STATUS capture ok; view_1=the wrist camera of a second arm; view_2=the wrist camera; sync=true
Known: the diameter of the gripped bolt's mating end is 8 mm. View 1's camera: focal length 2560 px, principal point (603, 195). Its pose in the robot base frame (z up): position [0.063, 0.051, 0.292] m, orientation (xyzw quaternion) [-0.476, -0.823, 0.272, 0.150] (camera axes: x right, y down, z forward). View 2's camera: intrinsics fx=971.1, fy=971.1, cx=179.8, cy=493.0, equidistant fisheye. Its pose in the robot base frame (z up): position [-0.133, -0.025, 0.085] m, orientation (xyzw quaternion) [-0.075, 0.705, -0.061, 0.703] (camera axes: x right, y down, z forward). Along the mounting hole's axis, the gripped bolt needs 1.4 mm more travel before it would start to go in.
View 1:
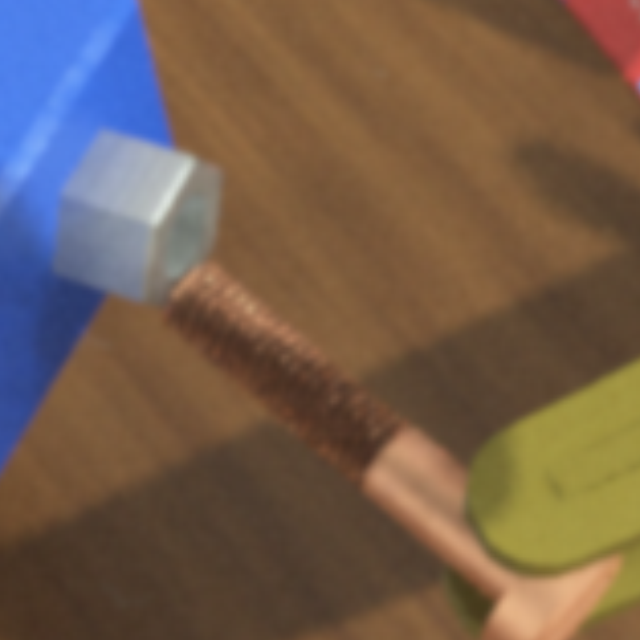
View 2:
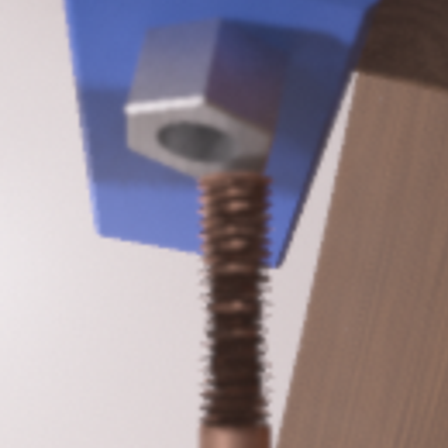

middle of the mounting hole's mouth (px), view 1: (185, 235)
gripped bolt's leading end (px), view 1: (188, 292)
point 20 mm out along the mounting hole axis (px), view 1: (373, 297)
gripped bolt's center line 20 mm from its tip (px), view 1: (341, 419)
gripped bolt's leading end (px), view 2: (235, 177)
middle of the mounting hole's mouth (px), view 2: (197, 143)
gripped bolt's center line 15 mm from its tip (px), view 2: (235, 320)
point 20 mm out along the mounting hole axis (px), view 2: (158, 326)
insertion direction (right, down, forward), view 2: [0.19, -0.97, 0.13]
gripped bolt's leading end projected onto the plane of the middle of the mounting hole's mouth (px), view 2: (237, 166)
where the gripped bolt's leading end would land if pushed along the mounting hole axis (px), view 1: (176, 288)
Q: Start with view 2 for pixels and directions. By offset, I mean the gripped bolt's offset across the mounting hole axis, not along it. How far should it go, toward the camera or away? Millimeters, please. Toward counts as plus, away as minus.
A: +3.3 mm
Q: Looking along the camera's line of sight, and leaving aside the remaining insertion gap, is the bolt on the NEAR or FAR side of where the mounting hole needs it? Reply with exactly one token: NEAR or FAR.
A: FAR
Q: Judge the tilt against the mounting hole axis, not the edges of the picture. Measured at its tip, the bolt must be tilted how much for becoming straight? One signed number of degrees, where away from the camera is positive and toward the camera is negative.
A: +16.9°
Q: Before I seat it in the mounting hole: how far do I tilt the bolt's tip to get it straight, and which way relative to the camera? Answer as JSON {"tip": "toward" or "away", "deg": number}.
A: {"tip": "away", "deg": 16.9}
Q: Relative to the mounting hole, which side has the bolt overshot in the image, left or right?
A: Right
